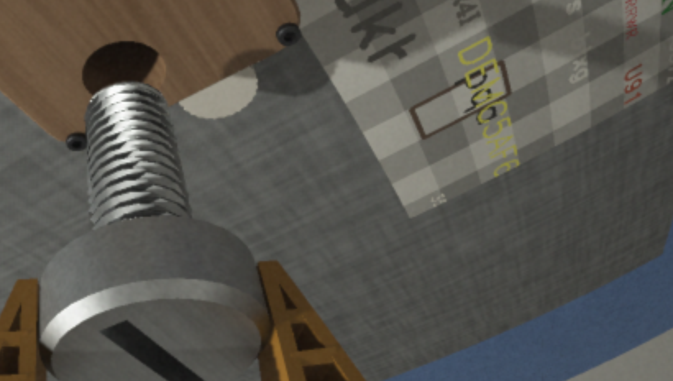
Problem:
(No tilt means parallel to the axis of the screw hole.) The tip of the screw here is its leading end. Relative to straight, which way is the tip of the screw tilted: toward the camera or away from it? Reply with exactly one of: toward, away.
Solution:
away
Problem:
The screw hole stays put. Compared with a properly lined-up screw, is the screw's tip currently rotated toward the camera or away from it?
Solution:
The tip is rotated 6° away from the camera.
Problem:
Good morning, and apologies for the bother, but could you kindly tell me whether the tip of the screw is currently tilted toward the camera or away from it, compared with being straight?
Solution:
Away
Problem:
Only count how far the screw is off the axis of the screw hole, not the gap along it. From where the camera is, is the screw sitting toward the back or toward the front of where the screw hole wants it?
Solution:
front
